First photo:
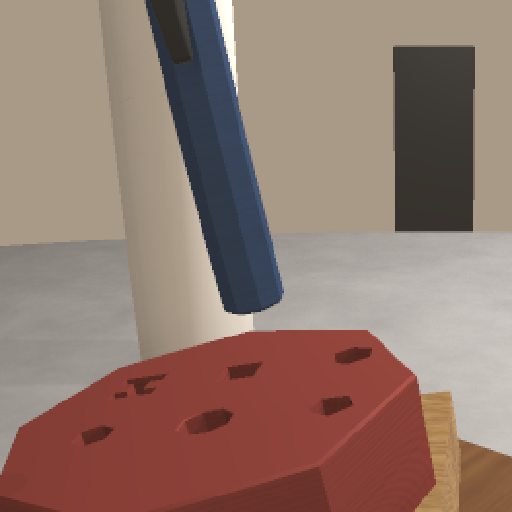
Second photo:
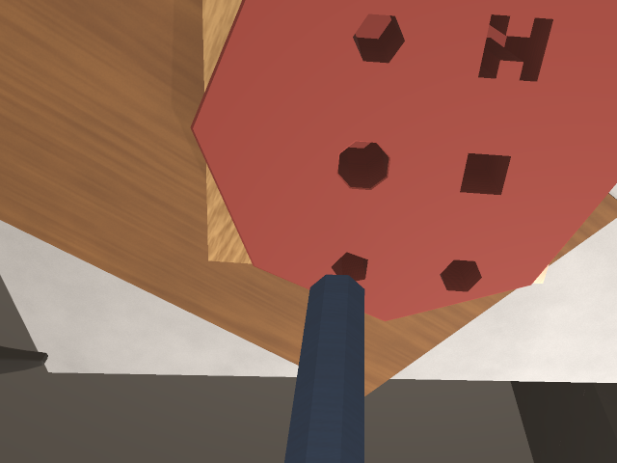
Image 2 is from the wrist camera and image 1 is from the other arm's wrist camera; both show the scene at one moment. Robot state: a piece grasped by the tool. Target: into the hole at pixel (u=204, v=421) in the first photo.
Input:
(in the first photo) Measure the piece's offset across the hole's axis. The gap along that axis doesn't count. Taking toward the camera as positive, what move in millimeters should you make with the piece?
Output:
-17.4 mm

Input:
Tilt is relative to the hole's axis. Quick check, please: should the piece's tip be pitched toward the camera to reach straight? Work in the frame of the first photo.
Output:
Yes

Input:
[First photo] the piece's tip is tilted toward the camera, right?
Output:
no

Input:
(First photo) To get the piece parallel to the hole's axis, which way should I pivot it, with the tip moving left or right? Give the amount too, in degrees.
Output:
1° left

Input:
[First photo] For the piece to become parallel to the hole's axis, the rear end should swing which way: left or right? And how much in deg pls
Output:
1° right

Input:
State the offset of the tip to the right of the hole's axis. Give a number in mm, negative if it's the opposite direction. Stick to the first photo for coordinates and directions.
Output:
24.3

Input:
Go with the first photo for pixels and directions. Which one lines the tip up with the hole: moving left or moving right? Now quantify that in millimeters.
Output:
24.3 mm left

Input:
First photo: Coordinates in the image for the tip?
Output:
(255, 304)

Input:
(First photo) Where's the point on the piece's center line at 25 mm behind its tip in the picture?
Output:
(233, 222)

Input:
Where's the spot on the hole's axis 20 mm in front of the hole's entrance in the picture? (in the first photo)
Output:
(187, 364)

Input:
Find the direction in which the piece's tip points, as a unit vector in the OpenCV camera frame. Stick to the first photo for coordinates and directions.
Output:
[0.19, 0.88, 0.43]

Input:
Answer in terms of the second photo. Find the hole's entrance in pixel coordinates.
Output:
(363, 165)

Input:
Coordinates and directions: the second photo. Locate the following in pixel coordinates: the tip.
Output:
(337, 295)

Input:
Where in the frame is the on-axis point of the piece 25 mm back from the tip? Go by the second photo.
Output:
(333, 348)

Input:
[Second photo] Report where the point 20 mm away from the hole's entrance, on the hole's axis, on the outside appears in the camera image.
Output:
(367, 190)

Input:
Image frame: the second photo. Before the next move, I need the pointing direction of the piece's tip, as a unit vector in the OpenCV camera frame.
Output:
[0.09, -0.49, 0.87]

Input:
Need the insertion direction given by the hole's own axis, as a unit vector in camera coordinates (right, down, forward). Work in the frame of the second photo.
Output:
[0.02, -0.49, 0.87]

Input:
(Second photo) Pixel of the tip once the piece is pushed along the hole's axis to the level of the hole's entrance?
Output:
(335, 236)

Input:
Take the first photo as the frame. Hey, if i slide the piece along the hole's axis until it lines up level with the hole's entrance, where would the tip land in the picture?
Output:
(284, 420)

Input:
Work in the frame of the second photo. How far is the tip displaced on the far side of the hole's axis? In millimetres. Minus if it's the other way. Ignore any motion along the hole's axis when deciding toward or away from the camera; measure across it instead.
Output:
27.2

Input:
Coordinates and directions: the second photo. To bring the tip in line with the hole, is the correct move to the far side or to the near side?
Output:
Near side
